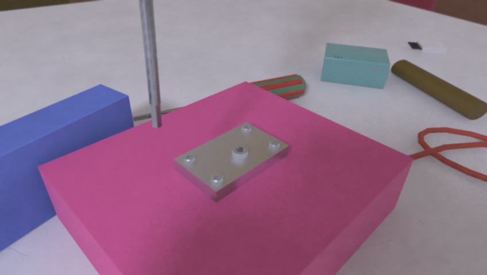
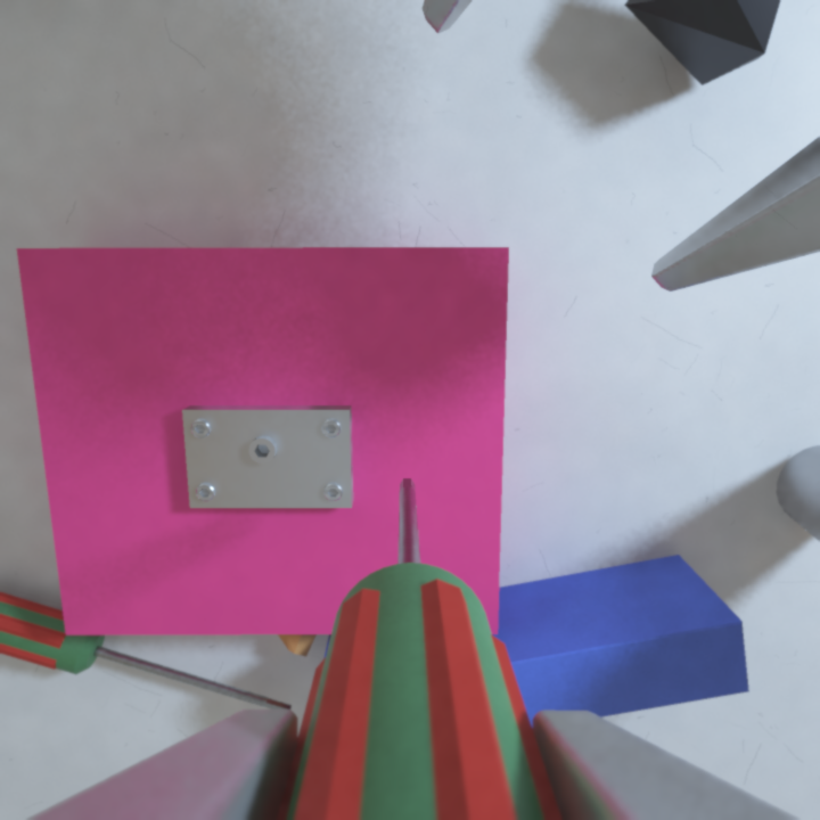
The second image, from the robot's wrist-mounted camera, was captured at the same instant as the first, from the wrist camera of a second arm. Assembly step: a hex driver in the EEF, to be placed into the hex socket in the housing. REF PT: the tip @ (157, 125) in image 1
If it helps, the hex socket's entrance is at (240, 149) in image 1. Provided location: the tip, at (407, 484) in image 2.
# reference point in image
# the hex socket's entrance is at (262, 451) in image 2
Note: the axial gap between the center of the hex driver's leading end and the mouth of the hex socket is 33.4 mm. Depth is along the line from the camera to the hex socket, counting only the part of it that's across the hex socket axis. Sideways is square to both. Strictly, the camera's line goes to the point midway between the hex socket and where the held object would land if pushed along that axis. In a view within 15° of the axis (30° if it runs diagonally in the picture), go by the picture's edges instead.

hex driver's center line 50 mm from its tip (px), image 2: (408, 552)
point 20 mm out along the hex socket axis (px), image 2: (245, 471)
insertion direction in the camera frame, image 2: [0.00, -0.21, 0.98]
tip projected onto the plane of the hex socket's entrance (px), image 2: (407, 448)
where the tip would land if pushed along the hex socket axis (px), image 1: (166, 192)
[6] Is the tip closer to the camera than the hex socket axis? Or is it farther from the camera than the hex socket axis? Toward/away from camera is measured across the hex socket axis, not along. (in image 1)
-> closer
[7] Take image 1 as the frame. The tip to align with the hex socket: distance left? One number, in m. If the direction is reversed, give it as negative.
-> -0.0339
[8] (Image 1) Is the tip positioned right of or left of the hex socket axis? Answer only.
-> left
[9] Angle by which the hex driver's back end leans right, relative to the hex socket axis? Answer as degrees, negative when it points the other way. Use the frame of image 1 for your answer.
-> 3
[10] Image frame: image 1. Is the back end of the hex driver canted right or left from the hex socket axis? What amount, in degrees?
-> right, 3°
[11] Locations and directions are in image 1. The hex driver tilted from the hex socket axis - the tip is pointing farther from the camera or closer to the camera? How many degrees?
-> farther, 4°
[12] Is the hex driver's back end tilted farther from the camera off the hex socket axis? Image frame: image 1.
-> no
